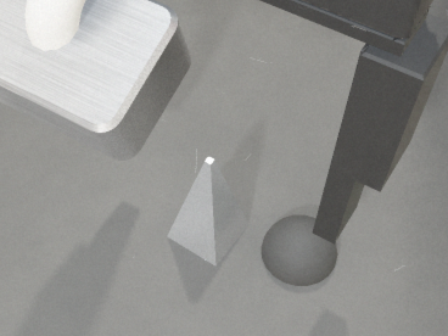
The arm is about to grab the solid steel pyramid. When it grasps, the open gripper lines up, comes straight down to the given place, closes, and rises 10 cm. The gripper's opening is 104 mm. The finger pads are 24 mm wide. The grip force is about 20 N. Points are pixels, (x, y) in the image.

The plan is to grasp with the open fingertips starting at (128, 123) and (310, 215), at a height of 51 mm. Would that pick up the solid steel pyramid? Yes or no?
Yes
